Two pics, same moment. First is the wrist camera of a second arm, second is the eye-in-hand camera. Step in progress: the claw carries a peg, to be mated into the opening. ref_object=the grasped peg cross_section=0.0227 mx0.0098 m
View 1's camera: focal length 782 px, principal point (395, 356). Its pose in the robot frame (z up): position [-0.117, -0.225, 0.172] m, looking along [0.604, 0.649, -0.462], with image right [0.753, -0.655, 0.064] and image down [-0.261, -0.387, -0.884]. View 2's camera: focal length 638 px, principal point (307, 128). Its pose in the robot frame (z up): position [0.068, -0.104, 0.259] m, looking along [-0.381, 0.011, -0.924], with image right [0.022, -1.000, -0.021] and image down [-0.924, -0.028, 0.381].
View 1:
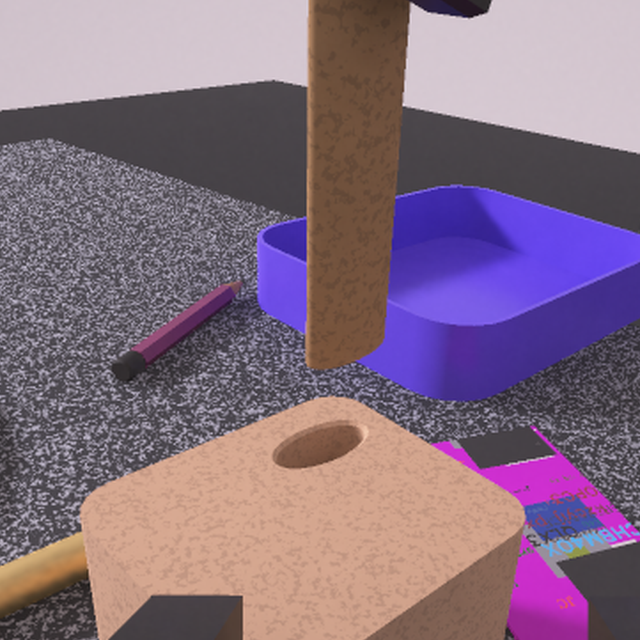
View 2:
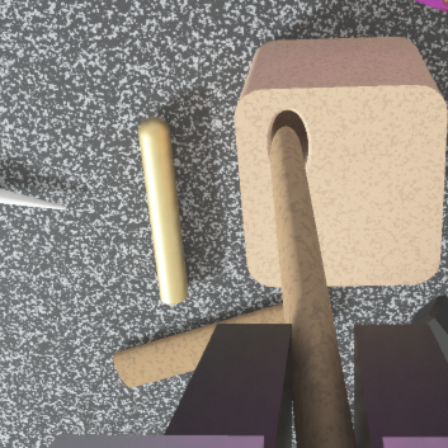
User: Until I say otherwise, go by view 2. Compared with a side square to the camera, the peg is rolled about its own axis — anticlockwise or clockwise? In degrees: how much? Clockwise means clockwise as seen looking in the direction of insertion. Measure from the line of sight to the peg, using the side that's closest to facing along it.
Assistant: clockwise, 5°
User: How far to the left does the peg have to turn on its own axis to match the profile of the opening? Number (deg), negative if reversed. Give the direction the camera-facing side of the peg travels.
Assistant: +1
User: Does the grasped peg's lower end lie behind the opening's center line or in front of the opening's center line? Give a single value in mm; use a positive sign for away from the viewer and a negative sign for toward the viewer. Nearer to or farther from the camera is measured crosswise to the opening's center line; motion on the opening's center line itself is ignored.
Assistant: -6.5
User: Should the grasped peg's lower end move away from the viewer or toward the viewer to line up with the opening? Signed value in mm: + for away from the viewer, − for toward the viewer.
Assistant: +6.5
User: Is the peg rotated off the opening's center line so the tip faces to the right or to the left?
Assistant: left
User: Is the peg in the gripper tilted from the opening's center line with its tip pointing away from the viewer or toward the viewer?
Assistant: toward
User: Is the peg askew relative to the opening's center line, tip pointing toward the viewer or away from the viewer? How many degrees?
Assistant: toward, 5°
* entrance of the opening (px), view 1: (321, 443)
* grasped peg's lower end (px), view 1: (346, 349)
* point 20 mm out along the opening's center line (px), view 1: (323, 372)
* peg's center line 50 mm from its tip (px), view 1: (355, 147)
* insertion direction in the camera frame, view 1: [-0.06, 0.88, 0.46]
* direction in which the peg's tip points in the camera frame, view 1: [-0.07, 0.80, 0.59]
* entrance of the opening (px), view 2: (289, 146)
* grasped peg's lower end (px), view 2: (286, 159)
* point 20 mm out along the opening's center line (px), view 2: (286, 173)
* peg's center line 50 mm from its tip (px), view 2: (301, 271)
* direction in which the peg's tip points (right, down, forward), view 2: [-0.10, -0.47, 0.88]
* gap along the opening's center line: 24.2 mm
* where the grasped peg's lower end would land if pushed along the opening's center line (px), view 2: (289, 128)
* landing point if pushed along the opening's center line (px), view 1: (342, 434)
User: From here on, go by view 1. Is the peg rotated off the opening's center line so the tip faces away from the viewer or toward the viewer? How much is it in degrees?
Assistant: away, 9°
